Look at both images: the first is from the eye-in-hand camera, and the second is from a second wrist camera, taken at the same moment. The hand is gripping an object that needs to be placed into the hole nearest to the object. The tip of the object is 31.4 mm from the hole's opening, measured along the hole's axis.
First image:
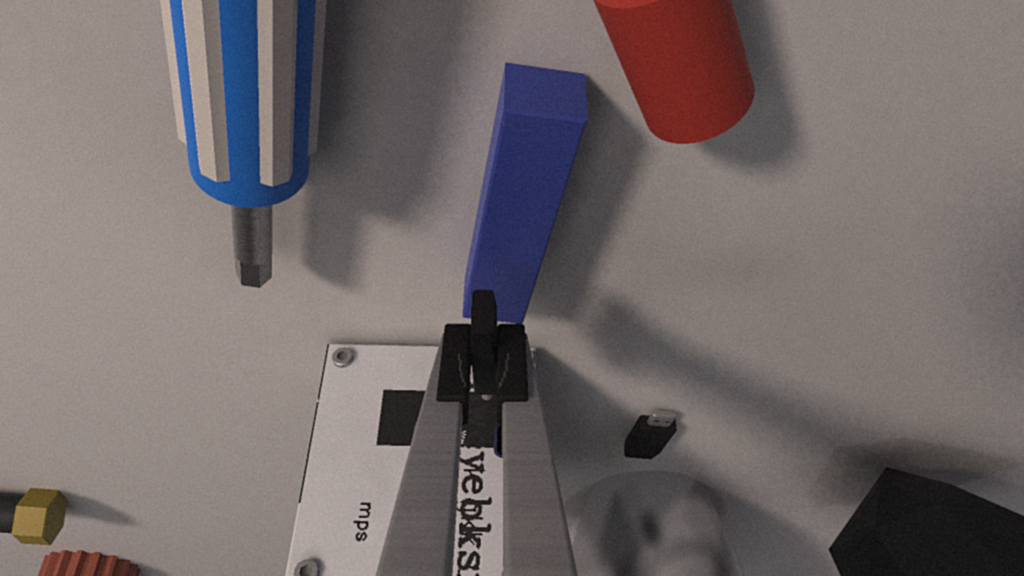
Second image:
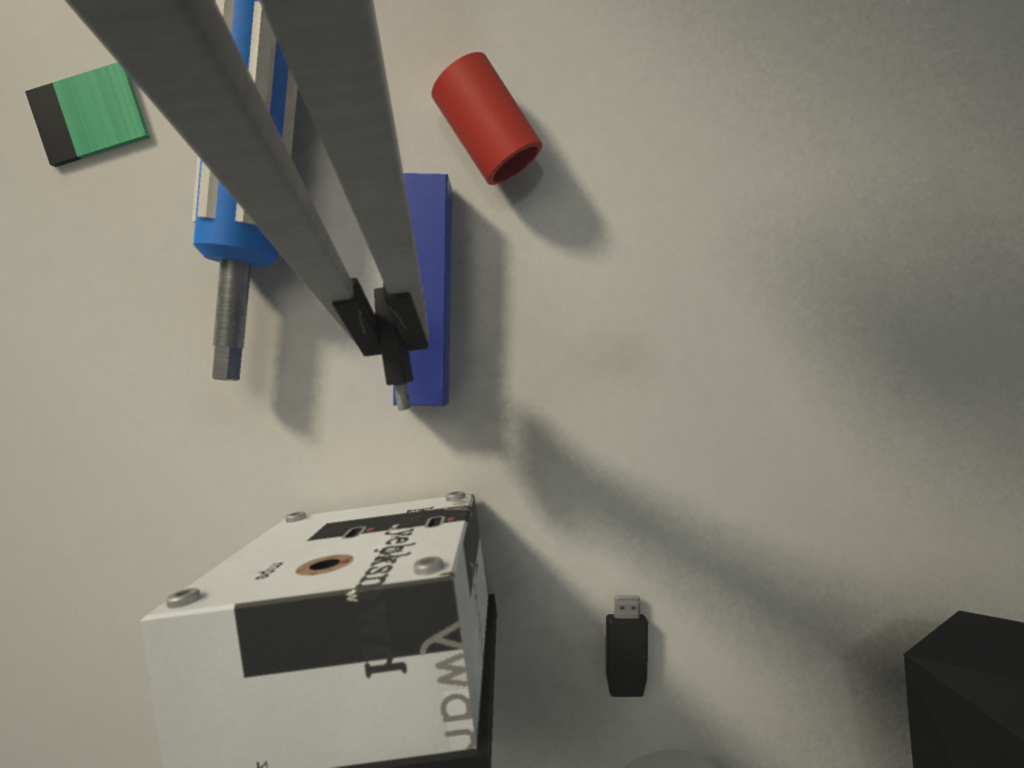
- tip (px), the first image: (487, 384)
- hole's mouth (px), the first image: (502, 439)
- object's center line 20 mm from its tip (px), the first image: (484, 341)
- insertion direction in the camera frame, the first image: [-0.02, 0.59, 0.81]
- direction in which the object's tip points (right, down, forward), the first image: [0.00, 0.57, 0.82]
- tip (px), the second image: (404, 409)
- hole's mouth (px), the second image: (434, 522)
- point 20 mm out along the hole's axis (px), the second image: (425, 449)
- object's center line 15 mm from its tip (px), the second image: (395, 353)
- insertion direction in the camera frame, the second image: [0.13, 0.99, 0.03]
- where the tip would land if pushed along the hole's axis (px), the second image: (420, 524)
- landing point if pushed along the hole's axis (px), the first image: (488, 440)
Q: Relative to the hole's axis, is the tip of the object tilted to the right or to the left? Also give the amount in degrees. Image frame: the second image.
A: right, 1°
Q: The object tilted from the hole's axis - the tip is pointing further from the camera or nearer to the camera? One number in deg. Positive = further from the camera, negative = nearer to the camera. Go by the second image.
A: +1
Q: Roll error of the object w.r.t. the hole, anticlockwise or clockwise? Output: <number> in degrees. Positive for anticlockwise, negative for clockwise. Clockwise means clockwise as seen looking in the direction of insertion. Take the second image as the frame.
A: +1
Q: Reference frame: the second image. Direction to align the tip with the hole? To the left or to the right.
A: right
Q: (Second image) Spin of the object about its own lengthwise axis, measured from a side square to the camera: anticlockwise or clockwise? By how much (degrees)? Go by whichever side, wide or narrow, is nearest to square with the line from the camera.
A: clockwise, 9°
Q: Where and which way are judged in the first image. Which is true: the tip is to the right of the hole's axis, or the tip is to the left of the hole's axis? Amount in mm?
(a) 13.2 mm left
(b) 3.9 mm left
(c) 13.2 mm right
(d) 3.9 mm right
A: b
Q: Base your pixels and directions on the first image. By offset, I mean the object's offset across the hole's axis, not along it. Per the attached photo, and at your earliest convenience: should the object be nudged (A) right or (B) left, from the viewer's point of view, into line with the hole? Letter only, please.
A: A
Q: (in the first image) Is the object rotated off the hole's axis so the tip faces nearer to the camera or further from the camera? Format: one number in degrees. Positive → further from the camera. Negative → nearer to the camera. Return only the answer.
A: +1
